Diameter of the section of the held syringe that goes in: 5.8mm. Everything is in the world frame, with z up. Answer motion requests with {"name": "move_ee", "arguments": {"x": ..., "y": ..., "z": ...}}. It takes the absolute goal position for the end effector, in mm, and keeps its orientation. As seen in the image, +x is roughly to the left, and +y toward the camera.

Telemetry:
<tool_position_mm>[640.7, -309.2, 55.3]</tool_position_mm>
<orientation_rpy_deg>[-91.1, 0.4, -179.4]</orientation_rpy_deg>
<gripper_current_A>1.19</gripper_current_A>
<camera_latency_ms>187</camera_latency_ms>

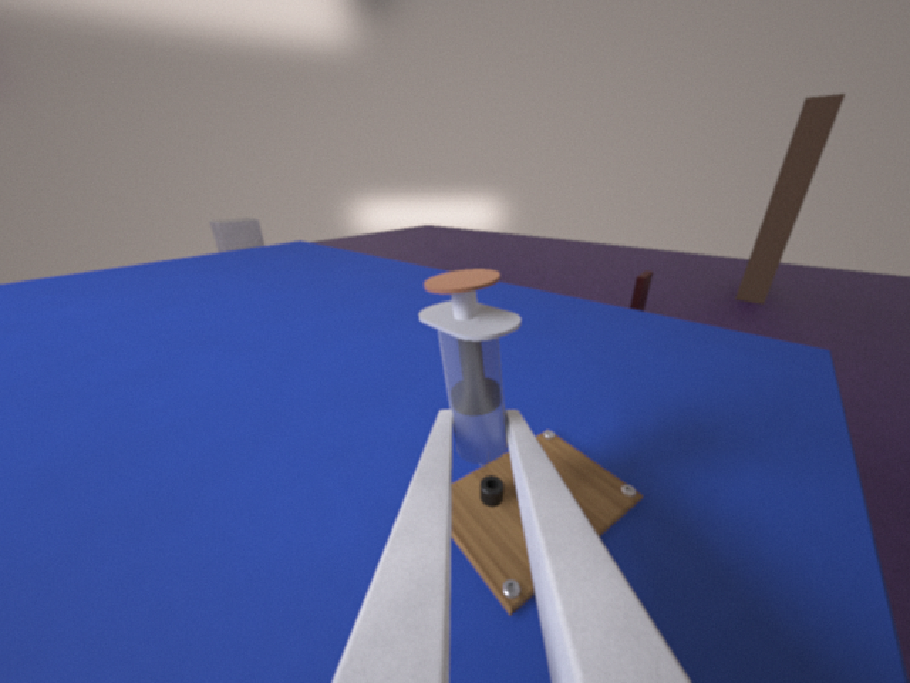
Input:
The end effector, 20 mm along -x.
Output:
{"name": "move_ee", "arguments": {"x": 620.7, "y": -309.2, "z": 55.3}}
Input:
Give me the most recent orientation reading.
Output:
[-91.1, 0.4, -179.4]
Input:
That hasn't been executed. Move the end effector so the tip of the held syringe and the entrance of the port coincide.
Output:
{"name": "move_ee", "arguments": {"x": 635.9, "y": -313.5, "z": 37.5}}
